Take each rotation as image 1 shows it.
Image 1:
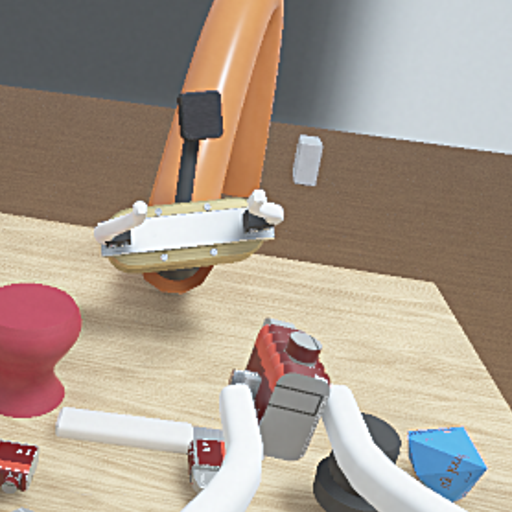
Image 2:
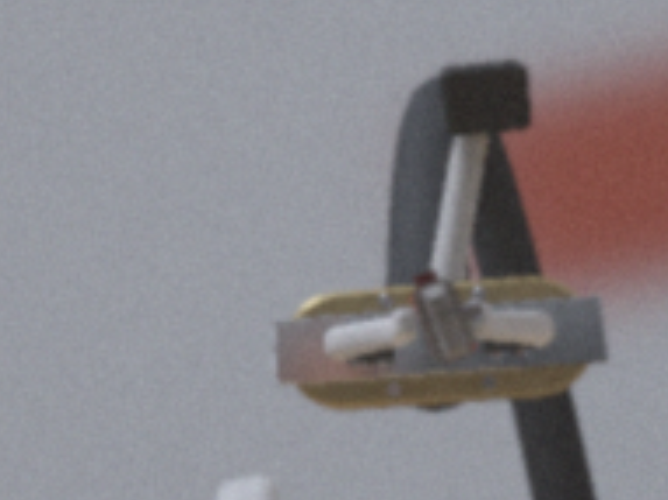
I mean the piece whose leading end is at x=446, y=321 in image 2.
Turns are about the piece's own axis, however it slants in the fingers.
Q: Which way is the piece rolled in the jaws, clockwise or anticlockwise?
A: clockwise
